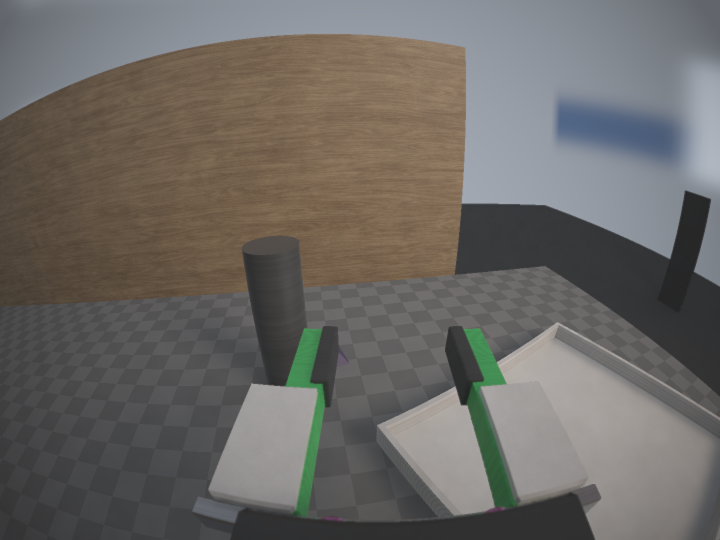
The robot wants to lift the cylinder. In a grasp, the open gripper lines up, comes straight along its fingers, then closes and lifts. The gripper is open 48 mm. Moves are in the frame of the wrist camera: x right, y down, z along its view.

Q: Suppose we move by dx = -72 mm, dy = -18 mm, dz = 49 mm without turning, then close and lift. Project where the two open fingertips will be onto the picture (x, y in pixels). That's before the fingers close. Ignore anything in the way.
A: (230, 289) and (303, 291)

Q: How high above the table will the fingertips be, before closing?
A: 92 mm

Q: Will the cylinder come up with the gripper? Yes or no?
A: No

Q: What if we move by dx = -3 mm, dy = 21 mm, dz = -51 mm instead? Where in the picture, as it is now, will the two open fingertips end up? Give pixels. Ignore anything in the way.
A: (319, 439) and (474, 437)

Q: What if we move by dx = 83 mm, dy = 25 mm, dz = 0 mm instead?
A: (509, 383) and (583, 373)

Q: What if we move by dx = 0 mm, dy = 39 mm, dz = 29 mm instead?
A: (342, 395) and (429, 395)

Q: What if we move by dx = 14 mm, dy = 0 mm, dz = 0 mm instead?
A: (370, 339) and (475, 337)

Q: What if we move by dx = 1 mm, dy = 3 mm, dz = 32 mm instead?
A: (344, 331) and (432, 331)

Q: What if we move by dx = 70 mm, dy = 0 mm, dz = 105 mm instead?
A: (437, 308) and (493, 307)

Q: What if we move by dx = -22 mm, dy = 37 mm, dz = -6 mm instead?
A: (291, 417) and (397, 421)

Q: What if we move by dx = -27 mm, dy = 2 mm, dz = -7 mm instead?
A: (274, 345) and (387, 348)
